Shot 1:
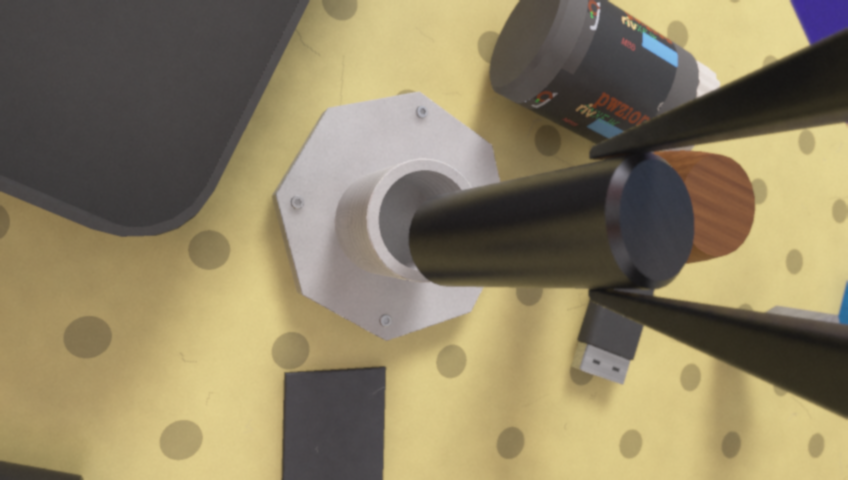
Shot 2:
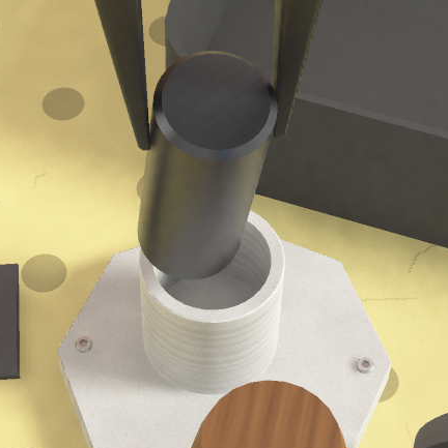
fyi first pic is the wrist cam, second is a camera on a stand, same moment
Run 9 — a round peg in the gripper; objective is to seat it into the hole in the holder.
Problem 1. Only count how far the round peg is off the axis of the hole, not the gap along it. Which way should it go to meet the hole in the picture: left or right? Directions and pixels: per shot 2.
Right
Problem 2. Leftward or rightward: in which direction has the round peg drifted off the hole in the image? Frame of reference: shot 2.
Leftward
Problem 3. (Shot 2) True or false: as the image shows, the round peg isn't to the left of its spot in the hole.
False
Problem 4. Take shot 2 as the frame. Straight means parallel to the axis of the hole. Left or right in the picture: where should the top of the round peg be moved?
Left
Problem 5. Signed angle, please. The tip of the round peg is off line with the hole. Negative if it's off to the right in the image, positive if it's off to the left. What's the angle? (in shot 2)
5°
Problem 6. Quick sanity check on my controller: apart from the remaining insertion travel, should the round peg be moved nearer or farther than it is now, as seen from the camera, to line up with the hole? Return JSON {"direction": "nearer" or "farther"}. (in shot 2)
{"direction": "farther"}
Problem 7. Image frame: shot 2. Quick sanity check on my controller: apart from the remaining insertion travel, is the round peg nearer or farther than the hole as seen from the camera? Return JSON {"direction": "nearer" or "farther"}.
{"direction": "nearer"}
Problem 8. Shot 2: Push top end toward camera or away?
away
